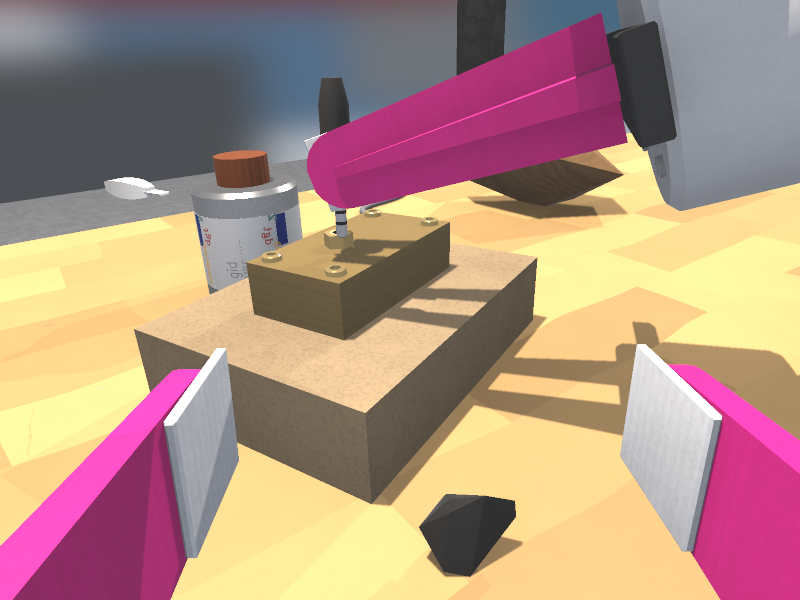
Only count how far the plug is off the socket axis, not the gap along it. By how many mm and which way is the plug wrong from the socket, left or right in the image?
1.2 mm right
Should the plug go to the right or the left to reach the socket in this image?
The left
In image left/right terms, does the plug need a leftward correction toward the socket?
Yes
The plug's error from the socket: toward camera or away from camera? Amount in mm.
Toward camera, 7.6 mm.
